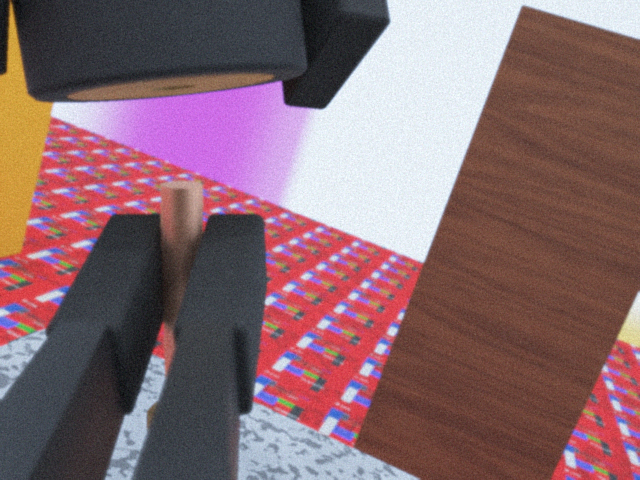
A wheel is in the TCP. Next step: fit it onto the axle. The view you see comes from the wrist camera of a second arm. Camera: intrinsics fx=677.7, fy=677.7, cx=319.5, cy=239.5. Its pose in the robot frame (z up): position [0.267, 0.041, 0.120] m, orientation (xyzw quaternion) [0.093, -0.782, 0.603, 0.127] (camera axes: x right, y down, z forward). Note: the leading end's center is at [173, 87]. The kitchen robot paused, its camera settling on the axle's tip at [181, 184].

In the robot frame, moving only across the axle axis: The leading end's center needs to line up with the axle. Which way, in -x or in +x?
-x
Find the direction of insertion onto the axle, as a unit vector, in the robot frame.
[-0.27, -0.01, -0.96]
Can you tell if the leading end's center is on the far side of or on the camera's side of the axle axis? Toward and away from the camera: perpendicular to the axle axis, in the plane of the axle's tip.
Far side
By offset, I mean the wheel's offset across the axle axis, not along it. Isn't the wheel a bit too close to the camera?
No
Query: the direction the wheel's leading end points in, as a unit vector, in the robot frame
[-0.41, 0.09, -0.91]
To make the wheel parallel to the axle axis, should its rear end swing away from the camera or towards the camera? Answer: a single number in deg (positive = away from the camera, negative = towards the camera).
-7
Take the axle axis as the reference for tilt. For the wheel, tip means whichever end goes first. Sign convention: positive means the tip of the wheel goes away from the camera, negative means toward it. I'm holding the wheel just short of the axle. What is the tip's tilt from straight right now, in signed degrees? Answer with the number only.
-7
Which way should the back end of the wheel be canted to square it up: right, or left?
It should be canted right.
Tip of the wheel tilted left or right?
Right
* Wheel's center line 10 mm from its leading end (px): [164, 21]
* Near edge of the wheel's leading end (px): [169, 75]
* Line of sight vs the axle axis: 79°
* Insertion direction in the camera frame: [-0.04, 0.96, 0.26]
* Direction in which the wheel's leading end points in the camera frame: [0.11, 0.98, 0.16]
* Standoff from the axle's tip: 14.8 mm
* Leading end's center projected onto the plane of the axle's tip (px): [175, 182]
